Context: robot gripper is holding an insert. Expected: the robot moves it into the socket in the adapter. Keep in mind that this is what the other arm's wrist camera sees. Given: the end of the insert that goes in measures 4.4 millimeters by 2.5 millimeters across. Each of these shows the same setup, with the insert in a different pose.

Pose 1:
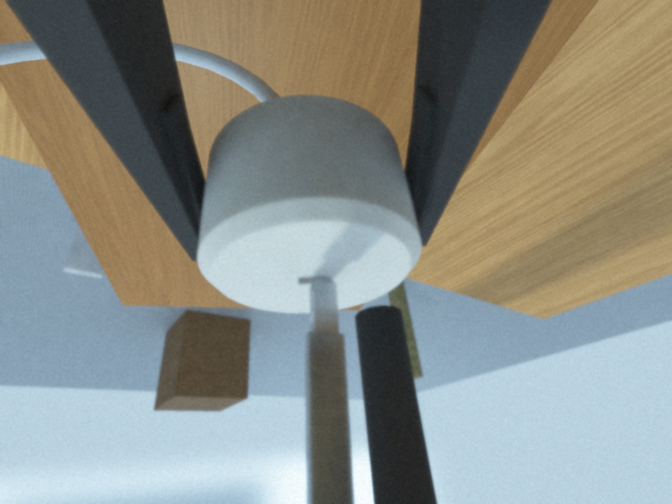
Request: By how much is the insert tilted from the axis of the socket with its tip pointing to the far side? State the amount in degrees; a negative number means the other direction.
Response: 1
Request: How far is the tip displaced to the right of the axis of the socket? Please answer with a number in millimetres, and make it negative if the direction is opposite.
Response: 2
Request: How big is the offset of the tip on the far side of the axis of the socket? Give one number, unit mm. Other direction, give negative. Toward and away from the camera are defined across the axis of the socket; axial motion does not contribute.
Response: -1
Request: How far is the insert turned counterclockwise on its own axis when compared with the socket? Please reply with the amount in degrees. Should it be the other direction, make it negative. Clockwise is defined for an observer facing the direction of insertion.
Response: -19
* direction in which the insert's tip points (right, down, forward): [-0.05, -0.86, 0.52]

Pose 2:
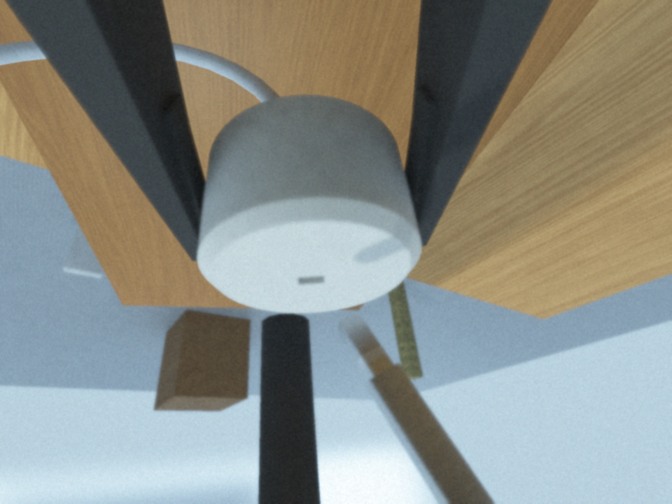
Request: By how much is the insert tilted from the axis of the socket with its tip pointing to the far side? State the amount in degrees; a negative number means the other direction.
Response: 0
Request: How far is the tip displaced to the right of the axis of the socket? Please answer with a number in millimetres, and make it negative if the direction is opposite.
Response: 6
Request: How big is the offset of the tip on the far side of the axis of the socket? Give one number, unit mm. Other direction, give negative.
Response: -1
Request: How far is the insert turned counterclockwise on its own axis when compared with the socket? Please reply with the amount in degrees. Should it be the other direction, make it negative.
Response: -18
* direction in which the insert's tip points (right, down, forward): [-0.52, -0.73, 0.43]

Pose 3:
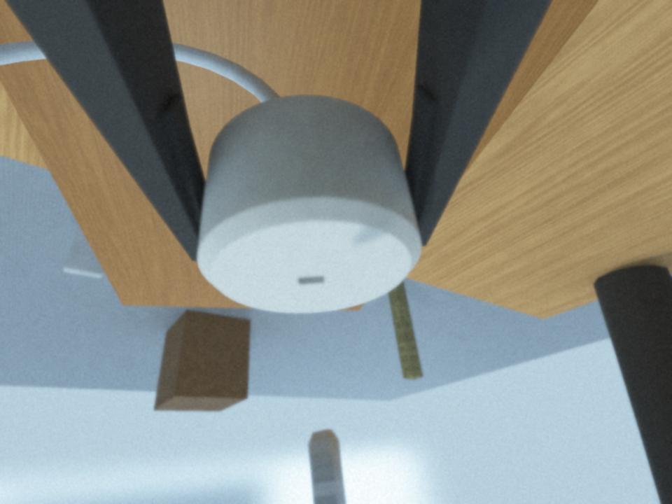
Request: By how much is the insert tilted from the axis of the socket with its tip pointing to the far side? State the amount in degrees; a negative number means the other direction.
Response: 2
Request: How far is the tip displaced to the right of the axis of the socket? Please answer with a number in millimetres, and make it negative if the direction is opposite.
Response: 0
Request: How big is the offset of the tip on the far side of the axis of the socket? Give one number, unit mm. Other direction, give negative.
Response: 4
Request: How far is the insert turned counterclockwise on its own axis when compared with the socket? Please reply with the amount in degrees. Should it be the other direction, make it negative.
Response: 34
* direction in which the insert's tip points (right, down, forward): [-0.13, -0.84, 0.53]

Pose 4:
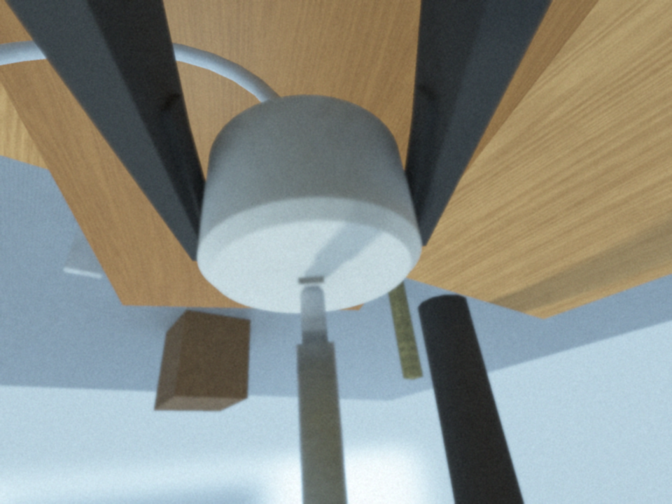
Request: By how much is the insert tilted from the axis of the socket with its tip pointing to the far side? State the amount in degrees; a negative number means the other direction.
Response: 0
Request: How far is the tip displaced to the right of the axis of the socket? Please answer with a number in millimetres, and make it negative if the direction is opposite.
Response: 0
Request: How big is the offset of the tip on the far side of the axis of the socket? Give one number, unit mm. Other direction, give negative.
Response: 0
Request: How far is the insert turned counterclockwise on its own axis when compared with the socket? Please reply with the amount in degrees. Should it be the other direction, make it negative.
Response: 0
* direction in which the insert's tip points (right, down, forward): [-0.09, -0.86, 0.50]

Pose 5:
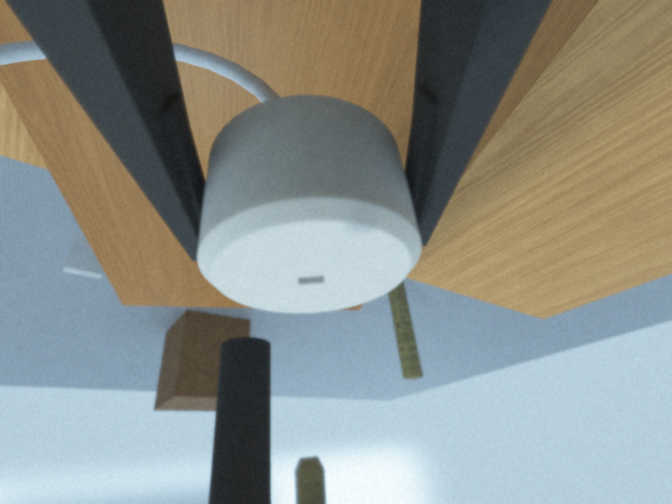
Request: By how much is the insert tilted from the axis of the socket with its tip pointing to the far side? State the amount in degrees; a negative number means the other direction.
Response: -9
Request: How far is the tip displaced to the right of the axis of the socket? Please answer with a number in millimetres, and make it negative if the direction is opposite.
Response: -2
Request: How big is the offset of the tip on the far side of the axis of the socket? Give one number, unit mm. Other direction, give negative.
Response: 2
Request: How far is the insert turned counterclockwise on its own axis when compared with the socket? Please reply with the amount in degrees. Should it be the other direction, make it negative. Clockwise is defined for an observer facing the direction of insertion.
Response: -12
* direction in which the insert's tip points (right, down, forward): [-0.07, -0.93, 0.35]

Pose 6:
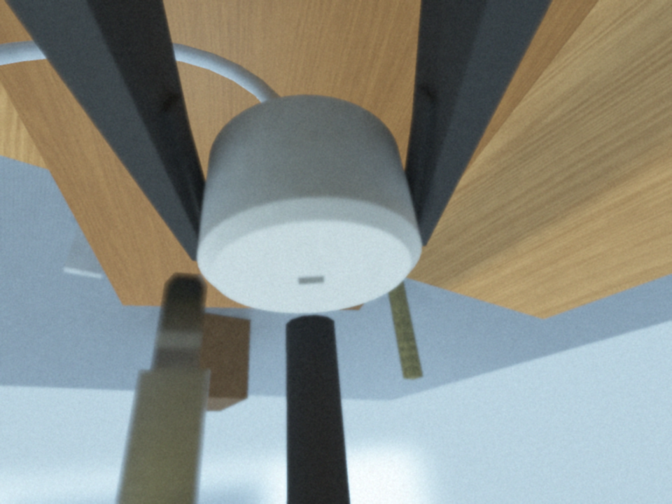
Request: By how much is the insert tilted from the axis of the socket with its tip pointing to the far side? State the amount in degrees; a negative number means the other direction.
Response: 0
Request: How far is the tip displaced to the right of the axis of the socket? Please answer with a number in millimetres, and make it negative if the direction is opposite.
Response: -18
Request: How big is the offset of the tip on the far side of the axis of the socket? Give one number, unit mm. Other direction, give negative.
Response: -22
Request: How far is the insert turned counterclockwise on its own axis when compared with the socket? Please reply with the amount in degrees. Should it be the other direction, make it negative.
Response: -19
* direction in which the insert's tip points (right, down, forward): [-0.08, -0.86, 0.50]

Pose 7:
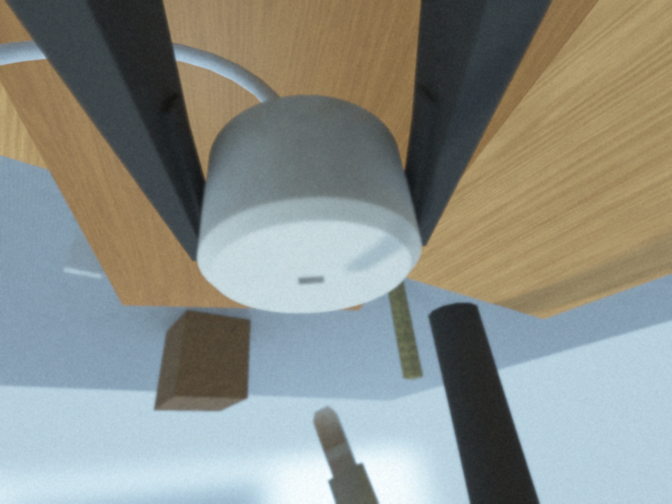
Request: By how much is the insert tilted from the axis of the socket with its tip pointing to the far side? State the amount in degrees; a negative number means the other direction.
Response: 13
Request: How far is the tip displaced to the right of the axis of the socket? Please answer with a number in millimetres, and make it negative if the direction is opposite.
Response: 1
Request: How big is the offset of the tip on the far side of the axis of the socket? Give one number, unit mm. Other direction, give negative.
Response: 11
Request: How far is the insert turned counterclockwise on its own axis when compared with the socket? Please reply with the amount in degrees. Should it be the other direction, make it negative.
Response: 12
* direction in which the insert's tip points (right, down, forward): [-0.38, -0.67, 0.63]

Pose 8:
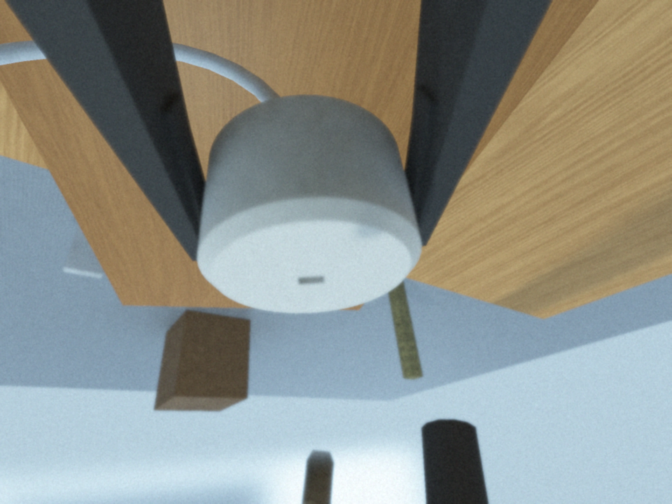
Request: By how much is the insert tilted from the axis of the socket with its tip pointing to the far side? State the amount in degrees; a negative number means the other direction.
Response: 13
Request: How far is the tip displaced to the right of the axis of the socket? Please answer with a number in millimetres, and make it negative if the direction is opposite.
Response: 0
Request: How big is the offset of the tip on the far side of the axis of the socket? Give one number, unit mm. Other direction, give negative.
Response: 4
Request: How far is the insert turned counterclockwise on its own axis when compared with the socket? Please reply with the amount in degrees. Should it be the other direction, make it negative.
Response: -2
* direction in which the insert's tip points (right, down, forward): [0.08, -0.72, 0.69]
